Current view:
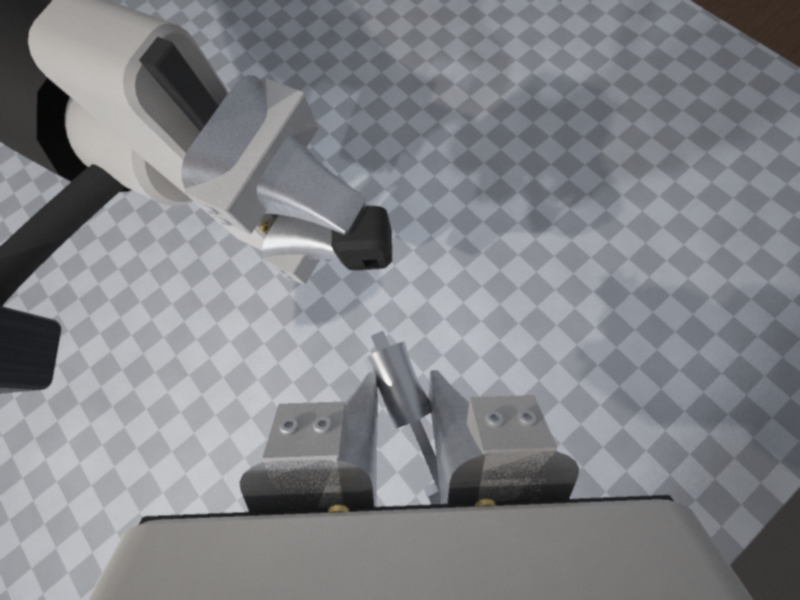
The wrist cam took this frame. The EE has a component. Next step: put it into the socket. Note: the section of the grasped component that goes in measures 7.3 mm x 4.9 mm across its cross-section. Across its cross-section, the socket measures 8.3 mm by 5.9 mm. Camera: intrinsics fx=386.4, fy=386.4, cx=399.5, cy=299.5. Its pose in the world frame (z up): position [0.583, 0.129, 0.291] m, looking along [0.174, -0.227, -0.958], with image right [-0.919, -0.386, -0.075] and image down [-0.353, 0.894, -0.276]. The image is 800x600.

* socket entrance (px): [371, 263]
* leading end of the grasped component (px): [377, 334]
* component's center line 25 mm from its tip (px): [405, 399]
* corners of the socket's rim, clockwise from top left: [361, 260], [376, 259], [379, 266], [365, 267]
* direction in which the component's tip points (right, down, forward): [-0.40, -0.90, 0.19]
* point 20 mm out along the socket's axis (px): [371, 312]
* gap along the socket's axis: 0.0296 m
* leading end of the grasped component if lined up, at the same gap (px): [372, 337]
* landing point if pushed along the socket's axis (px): [375, 257]
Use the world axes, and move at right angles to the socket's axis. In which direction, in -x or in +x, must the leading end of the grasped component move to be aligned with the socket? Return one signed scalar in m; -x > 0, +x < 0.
-0.0024
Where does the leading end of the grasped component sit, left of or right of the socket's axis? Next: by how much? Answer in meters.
right, 0.0019 m
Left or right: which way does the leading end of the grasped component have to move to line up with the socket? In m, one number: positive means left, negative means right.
0.0019
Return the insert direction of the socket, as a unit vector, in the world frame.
[0.42, -0.91, 0.01]
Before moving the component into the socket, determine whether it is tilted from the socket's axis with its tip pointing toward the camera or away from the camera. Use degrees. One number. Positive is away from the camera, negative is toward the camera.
-3
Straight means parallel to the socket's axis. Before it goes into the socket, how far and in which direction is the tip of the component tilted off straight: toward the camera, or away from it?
3° toward the camera
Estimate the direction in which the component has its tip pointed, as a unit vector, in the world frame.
[0.72, -0.69, 0.10]
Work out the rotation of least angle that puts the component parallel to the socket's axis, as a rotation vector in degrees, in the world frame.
[5, 2, -22]
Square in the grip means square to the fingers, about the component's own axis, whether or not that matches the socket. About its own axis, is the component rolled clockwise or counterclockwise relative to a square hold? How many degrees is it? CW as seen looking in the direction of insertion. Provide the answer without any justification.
clockwise, 1 deg
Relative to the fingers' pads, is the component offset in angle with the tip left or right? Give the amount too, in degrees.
left, 22 deg
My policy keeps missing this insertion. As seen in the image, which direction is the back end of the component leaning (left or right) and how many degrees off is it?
Right, 22 degrees
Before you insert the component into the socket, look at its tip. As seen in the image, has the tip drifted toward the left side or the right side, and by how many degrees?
The left side, 22 degrees
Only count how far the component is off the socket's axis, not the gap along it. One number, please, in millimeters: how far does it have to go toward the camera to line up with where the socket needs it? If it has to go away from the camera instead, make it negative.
-5.9 mm
